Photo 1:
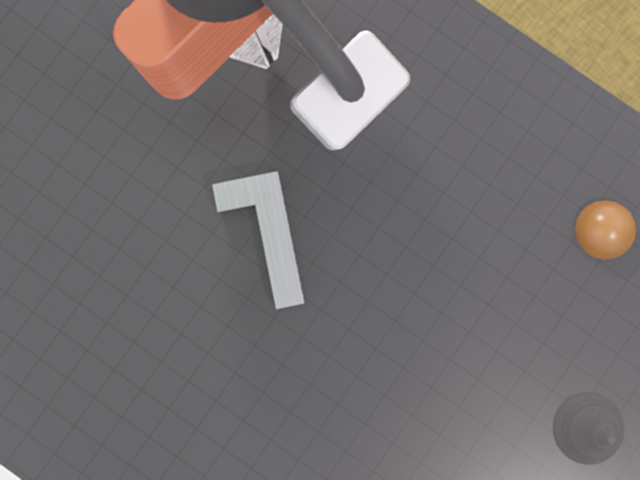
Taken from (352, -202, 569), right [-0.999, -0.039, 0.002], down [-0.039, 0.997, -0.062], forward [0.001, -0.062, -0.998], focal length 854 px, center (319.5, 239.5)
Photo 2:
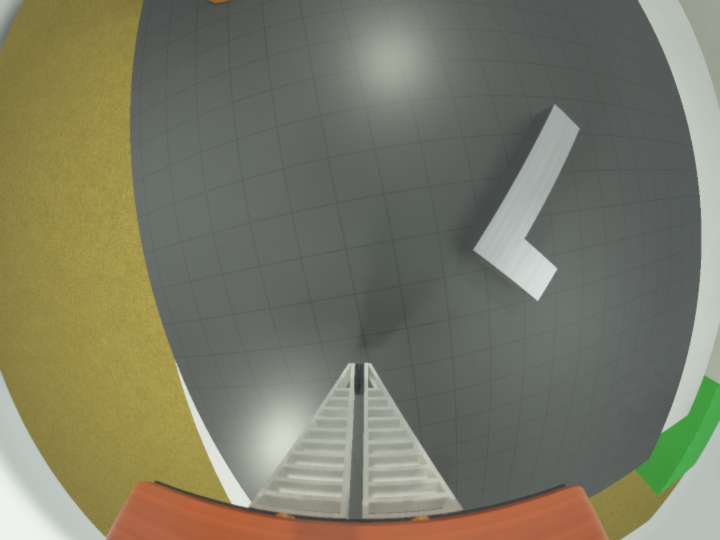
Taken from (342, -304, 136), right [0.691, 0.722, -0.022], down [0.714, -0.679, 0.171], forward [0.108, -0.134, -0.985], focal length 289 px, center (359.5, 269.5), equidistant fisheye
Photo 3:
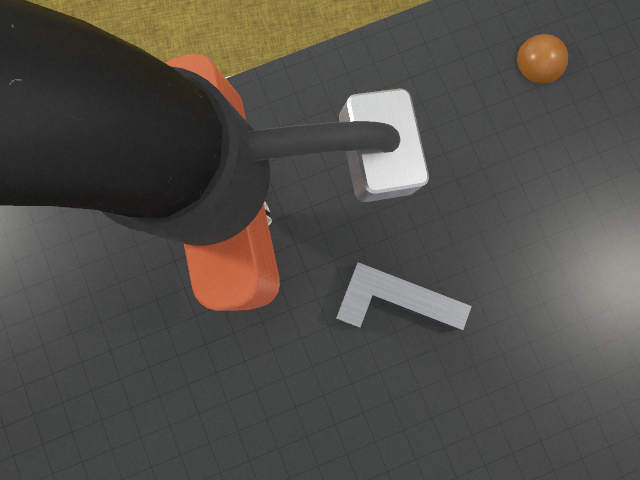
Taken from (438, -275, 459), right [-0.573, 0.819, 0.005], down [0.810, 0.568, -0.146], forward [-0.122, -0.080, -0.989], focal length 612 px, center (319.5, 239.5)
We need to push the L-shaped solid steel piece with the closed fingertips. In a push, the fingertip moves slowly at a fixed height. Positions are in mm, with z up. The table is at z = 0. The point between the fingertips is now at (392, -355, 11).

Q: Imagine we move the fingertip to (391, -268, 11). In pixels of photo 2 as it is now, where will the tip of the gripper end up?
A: (495, 246)

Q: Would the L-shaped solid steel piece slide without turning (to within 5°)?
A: Yes.
